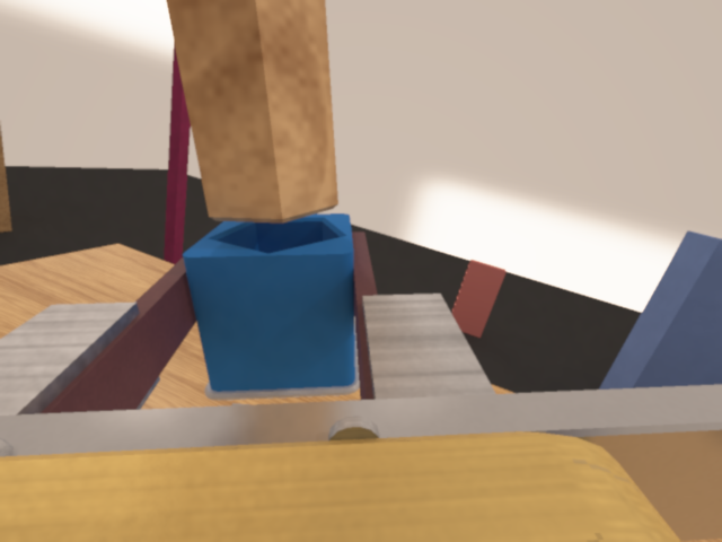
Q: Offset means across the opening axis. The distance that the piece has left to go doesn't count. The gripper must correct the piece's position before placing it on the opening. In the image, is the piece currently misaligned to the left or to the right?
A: To the left

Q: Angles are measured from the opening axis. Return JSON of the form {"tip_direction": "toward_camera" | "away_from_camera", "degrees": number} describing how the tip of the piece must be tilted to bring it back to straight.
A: {"tip_direction": "away_from_camera", "degrees": 2}

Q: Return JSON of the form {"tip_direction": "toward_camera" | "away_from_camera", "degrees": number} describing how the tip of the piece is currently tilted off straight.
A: {"tip_direction": "toward_camera", "degrees": 2}

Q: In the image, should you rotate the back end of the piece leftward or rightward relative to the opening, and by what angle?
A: Rightward, 2°

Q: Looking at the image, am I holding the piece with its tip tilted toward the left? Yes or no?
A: No
